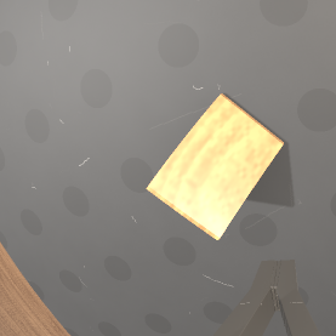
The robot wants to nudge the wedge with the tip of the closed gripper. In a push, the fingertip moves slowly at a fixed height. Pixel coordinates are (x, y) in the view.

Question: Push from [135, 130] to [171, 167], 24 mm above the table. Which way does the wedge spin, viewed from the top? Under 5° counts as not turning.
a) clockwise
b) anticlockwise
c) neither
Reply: b
